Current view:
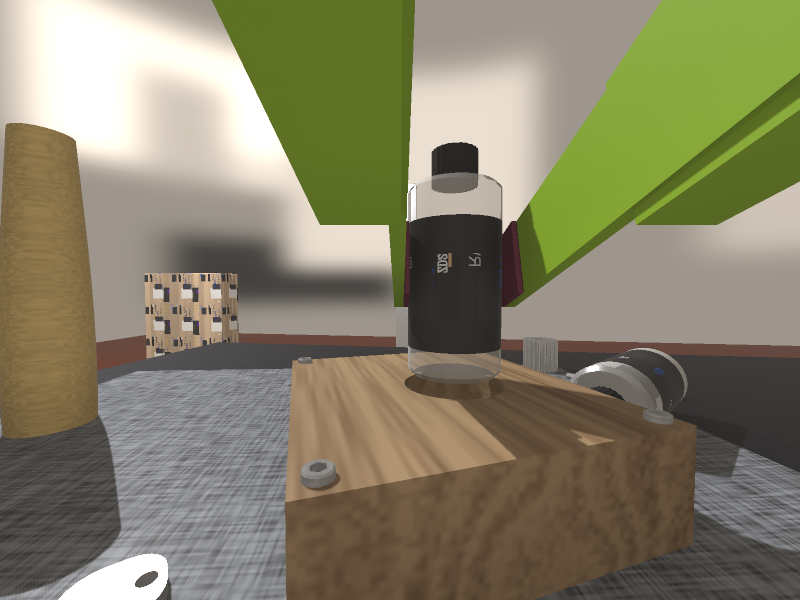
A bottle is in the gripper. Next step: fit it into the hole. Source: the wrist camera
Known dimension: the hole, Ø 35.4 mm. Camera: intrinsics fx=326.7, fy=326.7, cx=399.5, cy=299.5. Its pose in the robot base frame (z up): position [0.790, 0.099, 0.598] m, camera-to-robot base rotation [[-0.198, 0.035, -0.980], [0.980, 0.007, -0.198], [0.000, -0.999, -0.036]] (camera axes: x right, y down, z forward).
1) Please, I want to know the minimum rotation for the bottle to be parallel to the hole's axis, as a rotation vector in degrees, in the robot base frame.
[0, 0, 0]
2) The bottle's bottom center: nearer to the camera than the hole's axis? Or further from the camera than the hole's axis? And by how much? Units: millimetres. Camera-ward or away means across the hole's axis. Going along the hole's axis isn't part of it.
0.1 mm further
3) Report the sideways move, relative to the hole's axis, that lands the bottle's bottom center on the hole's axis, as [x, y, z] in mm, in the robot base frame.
[0.1, 0.0, 0.0]
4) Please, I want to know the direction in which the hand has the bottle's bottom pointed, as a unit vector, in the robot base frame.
[0.00, 0.00, -1.00]
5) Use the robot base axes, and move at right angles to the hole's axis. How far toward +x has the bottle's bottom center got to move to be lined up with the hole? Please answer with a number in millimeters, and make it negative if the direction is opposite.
0.1
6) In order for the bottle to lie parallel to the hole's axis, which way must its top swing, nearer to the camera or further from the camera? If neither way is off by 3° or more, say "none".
none
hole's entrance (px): (453, 382)
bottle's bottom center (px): (453, 372)
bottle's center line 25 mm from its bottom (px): (453, 303)
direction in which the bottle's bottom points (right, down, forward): [0.00, 1.00, 0.04]
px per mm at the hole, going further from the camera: 0.8
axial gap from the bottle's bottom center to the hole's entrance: 3.9 mm
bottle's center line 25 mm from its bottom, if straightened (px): (453, 303)
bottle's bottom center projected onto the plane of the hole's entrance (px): (453, 382)
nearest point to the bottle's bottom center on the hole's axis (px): (453, 372)
